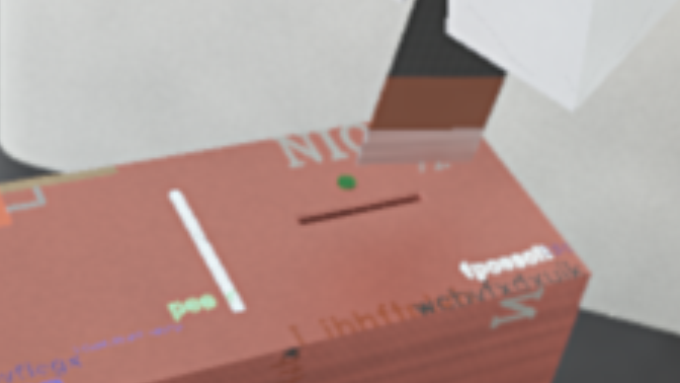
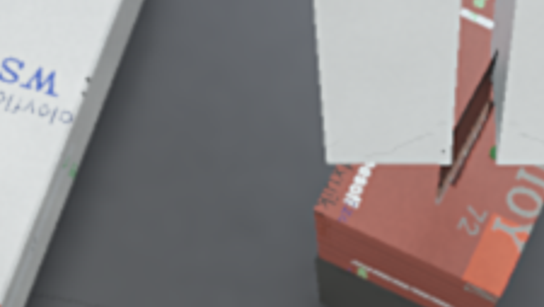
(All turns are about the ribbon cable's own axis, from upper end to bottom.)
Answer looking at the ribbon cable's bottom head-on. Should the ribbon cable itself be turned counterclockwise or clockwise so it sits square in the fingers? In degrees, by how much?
Clockwise, 28 degrees
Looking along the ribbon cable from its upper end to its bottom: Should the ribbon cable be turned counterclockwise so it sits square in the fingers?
Yes
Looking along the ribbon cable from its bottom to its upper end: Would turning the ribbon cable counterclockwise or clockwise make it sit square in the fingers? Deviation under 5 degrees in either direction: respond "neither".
Clockwise
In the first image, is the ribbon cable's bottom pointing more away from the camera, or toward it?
Away
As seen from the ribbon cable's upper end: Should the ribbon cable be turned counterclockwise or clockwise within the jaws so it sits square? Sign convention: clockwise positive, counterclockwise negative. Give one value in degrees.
-28
